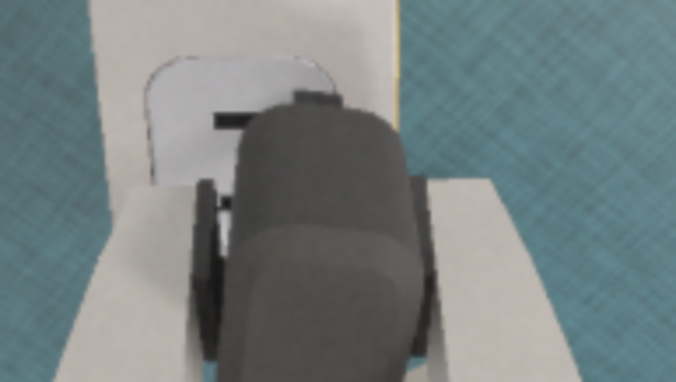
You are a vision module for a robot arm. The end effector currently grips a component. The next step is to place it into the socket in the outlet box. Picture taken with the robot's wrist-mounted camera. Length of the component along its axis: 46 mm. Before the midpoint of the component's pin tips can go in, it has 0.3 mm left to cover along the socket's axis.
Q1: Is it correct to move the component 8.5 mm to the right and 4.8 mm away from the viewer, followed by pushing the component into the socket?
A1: No. That move goes the wrong way. Twist the component 8.2 deg anticlockwise, as seen from its rear end. Move the component 8.5 mm to the left and 4.8 mm away from the viewer. Then push it straight in.
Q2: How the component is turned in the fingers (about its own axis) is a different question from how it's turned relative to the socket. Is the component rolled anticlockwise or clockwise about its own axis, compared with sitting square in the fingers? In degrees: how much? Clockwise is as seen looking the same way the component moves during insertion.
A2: 8.2 deg clockwise
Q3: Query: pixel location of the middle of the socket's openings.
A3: [244, 162]
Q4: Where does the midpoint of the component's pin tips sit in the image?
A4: [310, 138]
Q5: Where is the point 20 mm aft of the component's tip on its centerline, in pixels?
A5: [312, 220]
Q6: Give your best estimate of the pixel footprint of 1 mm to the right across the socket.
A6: 7.5
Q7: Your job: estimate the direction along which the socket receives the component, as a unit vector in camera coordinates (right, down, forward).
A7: [0.01, -0.47, 0.88]
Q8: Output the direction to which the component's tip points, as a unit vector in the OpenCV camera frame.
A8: [-0.02, -0.47, 0.88]
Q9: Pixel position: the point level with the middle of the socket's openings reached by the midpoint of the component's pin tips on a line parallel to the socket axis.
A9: [310, 137]
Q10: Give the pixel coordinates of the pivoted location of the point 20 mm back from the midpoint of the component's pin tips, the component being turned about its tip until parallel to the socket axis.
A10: [307, 221]
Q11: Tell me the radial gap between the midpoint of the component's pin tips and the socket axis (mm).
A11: 9.8
